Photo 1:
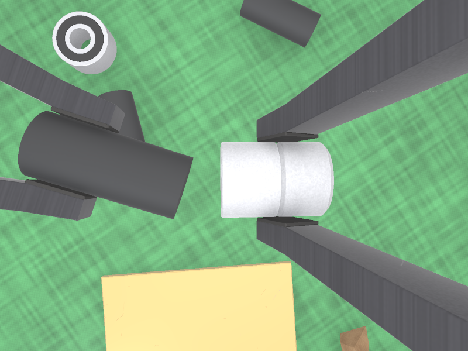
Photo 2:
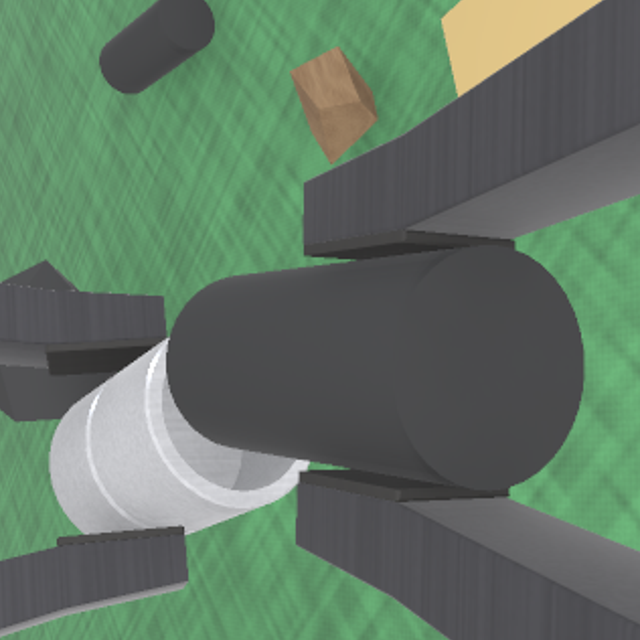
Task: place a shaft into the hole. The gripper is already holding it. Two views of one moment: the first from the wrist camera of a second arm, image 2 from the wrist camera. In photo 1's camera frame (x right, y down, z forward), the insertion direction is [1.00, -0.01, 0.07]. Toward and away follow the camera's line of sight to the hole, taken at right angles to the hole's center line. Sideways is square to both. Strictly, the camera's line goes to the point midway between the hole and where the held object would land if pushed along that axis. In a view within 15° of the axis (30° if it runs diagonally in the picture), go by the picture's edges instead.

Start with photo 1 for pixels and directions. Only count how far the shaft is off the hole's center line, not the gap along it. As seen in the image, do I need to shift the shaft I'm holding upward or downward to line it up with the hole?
upward
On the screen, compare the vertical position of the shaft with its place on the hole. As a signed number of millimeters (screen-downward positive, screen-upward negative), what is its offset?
+3 mm
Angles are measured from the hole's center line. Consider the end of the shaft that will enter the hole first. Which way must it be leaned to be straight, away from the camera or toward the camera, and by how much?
Toward the camera, 3°
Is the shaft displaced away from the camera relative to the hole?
No
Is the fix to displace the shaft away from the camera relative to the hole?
Yes
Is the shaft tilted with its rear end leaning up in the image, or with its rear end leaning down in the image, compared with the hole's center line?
up
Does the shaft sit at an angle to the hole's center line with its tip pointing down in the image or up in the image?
down
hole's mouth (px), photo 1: (220, 179)
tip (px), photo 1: (183, 188)
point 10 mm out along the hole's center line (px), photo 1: (191, 180)
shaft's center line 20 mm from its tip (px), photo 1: (123, 169)
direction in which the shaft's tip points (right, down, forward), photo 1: [0.95, 0.30, 0.12]
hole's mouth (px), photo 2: (235, 410)
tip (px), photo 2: (245, 362)
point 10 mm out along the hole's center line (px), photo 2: (274, 389)
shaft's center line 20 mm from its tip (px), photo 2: (332, 364)
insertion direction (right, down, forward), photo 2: [-0.52, 0.30, 0.80]
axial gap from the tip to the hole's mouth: 12 mm
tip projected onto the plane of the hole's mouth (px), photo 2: (199, 389)
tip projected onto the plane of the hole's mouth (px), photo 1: (221, 187)
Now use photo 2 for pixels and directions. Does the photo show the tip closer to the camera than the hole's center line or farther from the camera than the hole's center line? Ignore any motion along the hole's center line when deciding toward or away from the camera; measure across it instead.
closer
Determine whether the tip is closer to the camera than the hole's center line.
yes
